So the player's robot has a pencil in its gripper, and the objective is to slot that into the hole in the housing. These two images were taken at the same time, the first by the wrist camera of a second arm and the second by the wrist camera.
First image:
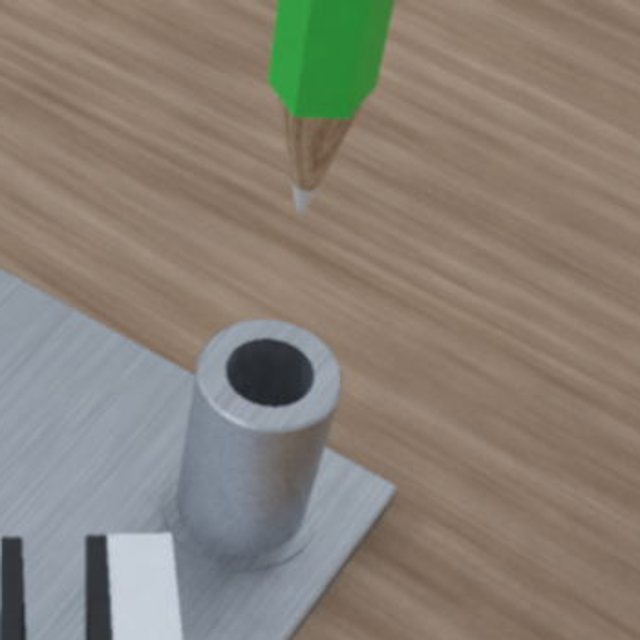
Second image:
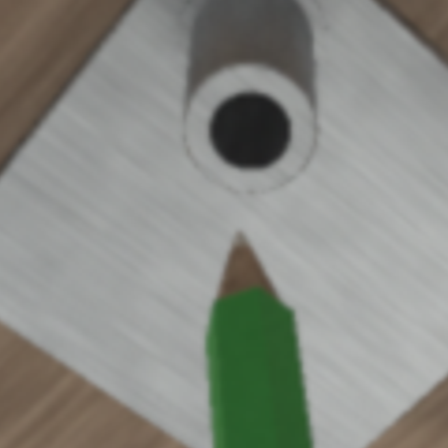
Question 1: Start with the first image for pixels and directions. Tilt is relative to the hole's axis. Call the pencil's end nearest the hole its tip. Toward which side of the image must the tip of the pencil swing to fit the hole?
Left
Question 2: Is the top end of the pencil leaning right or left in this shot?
Left.
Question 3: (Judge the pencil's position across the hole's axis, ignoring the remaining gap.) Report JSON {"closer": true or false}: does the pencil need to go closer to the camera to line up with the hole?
{"closer": true}
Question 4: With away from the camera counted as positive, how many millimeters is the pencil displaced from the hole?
0.9 mm
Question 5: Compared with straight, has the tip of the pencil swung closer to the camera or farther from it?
farther
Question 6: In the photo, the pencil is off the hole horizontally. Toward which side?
The left side
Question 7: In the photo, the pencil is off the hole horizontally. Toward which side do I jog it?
The right side
